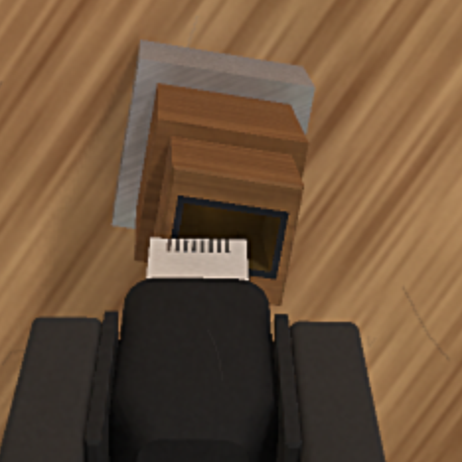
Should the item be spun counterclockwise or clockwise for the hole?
Clockwise
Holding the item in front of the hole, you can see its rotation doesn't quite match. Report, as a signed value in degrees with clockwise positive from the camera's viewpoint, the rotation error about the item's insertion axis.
-8.5 degrees
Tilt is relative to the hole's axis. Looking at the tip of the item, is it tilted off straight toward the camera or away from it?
Toward
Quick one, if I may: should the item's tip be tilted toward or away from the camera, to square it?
Away
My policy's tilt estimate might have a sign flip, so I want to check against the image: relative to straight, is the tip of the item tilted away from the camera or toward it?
The tip is tilted toward the camera.
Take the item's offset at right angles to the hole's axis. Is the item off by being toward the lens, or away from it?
Away from the lens, 2 mm.
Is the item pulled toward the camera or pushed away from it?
pushed
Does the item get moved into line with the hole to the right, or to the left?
right
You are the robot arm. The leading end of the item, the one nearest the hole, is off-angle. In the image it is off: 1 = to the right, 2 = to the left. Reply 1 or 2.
1
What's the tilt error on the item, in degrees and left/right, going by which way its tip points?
3.5° right
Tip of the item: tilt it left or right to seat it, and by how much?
Left by 3.5°
